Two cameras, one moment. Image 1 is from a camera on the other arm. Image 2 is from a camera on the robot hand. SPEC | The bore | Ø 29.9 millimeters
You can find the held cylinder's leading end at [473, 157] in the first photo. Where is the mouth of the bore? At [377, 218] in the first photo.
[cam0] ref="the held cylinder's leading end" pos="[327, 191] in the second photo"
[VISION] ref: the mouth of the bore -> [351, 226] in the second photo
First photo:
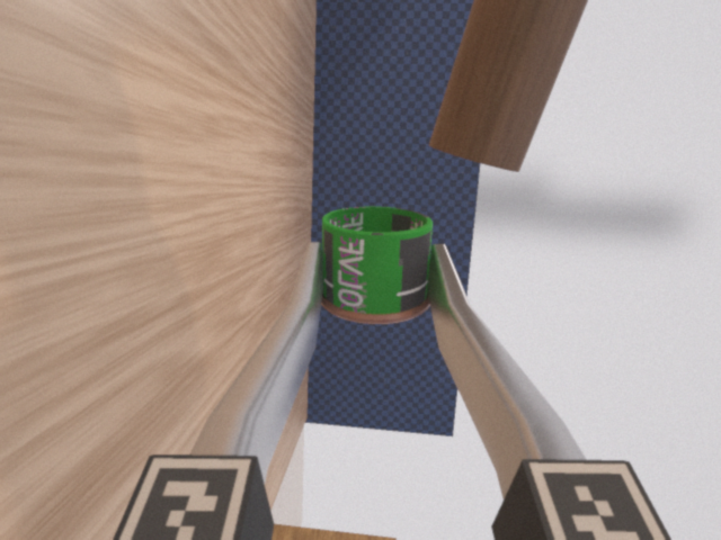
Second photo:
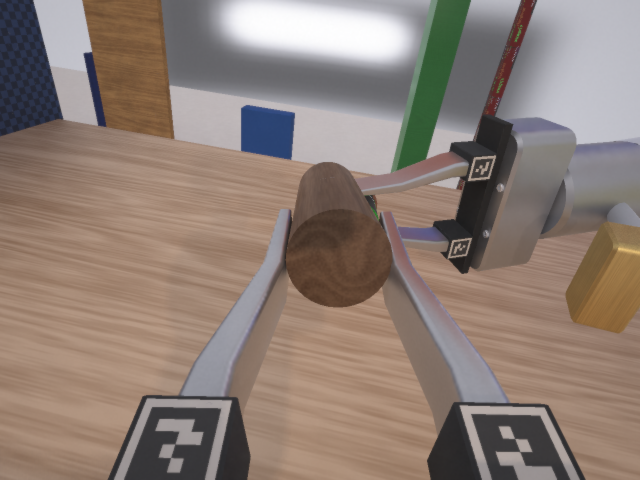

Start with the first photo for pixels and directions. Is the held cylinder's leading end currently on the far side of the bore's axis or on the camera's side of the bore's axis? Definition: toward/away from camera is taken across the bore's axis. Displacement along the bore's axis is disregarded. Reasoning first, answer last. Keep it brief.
The first photo: tip at [473, 157], bore at [377, 218]
The second photo: tip at [327, 191], bore at [351, 226]
Let g be the gap along the axis, d the offset away from the first photo's camera, and s the offset to the right in the first photo
s ≈ 28.1 mm
In the first photo it looks 20.0 mm out along the axis: 0.97 g + 0.24 d - 0.03 s = 20.0
In the second photo it looks -10.2 mm across the axis (right is positive): -0.95 d + 0.31 s = -10.2
Solving: g = 16.6 mm, d = 19.9 mm
=> far side
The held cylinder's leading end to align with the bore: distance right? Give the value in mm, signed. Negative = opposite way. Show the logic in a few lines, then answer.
Tip at [473, 157], bore at [377, 218]
Gap along the axis ≈ 16.5 mm
Pushed straight in, it lands at [467, 208]
Its miss has a component of 89.6 px right
Scale that way ≈ 3.19 px/mm
Offset = 89.6 / 3.19 = 28.1 mm
=> -28.1
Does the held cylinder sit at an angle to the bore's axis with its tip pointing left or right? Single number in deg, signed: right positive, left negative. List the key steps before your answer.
Tip at [473, 157]
30 mm back along its center line: [509, 56]
If it were straight, that would be at [484, 53]
The difference has a component of 25.2 px right
At about 3.53 px/mm, that's 25.2 / 3.53 = 7.1 mm
Its back end leans asin(7.1 / 30) = 14° that way, so its tip points left
=> -14
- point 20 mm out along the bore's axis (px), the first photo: [379, 149]
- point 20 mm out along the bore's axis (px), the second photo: [353, 245]
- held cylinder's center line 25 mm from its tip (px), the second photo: [329, 203]
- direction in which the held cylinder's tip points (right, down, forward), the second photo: [-0.01, -0.33, 0.94]
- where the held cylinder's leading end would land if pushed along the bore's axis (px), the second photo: [327, 177]
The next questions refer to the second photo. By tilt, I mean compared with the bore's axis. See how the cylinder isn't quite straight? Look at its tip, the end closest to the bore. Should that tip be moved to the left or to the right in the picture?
Right
